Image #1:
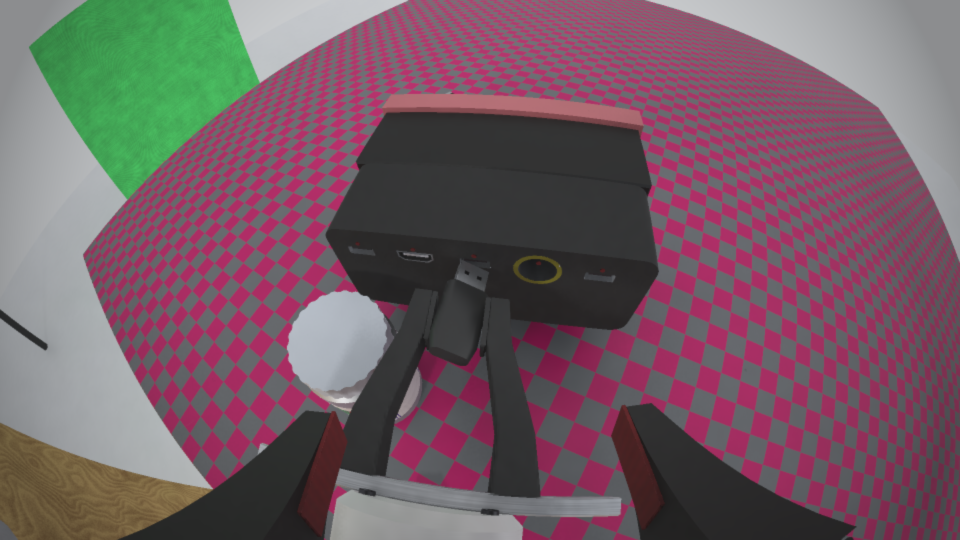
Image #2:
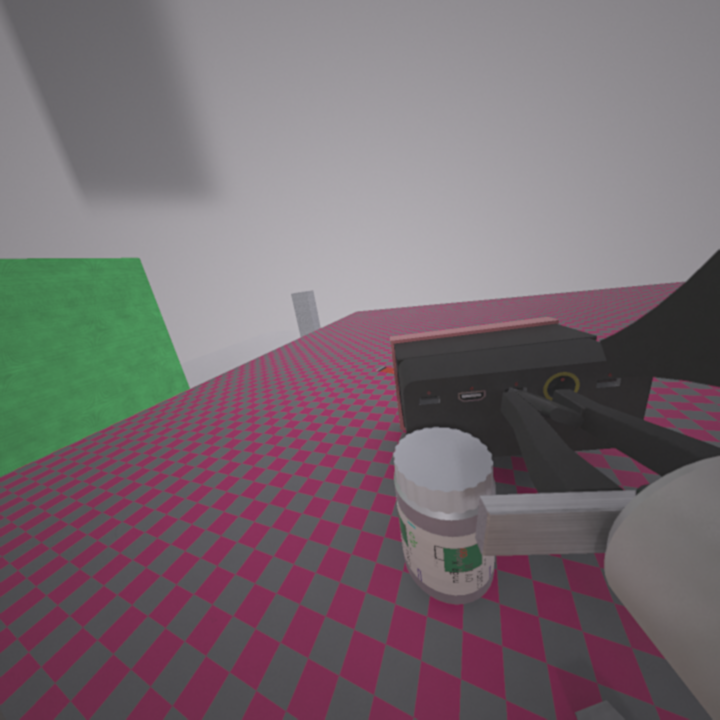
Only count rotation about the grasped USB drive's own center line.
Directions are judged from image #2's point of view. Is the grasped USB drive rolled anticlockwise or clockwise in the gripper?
Clockwise

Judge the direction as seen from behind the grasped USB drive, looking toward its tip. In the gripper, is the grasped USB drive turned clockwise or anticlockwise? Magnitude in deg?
Clockwise, 21 deg
